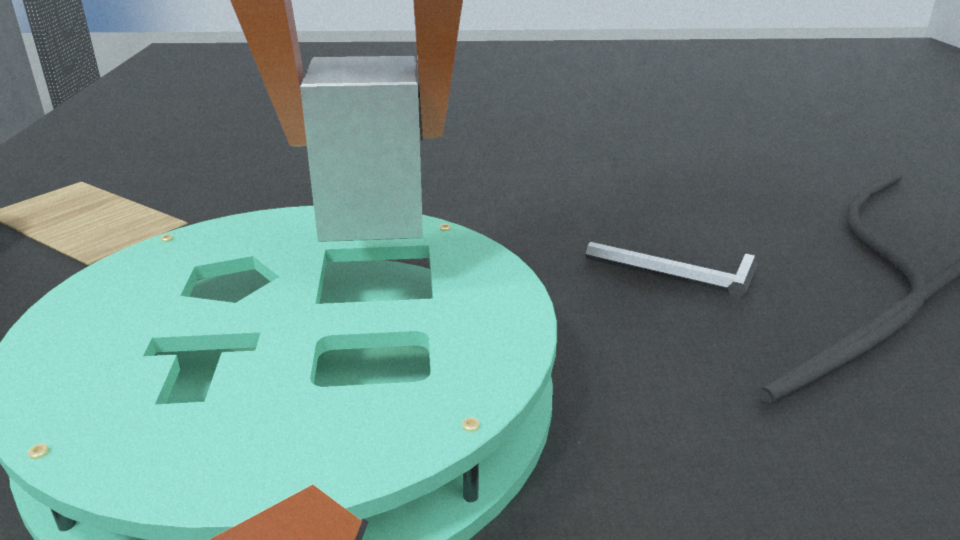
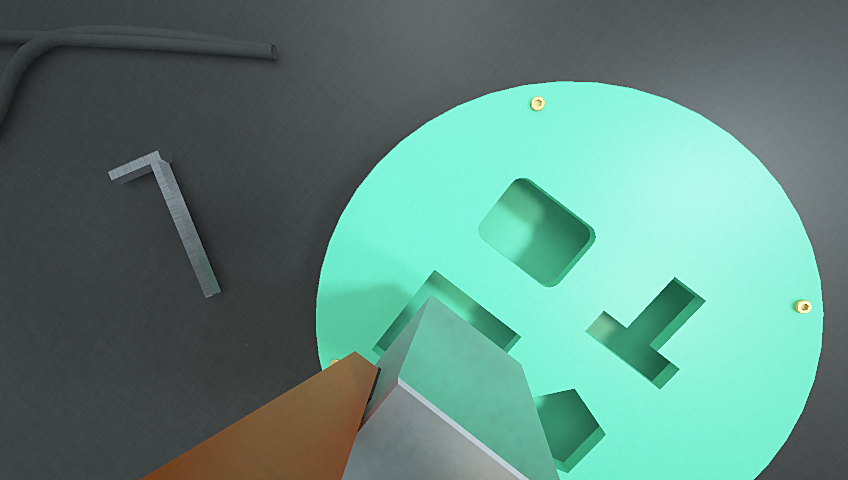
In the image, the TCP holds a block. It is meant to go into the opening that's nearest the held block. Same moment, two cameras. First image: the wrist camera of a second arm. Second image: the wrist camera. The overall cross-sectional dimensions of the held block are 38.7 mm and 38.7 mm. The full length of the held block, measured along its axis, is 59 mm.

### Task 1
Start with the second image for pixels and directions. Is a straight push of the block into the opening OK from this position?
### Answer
Yes. It's lined up and straight, so push it straight in.
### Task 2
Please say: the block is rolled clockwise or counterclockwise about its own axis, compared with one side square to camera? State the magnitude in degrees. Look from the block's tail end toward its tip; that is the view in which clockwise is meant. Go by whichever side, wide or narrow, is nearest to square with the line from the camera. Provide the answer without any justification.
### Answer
Clockwise, 29°
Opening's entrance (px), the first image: [376, 272]
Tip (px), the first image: [372, 218]
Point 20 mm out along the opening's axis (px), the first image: [372, 228]
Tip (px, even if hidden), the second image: [441, 369]
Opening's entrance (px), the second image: [444, 343]
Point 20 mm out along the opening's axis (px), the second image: [440, 365]
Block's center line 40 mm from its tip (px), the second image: [429, 448]
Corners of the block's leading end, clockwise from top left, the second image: [431, 296], [518, 363], [451, 439], [369, 374]
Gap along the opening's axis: 25.1 mm
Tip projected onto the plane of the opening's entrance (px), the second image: [446, 341]
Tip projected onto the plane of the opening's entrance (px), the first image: [376, 273]
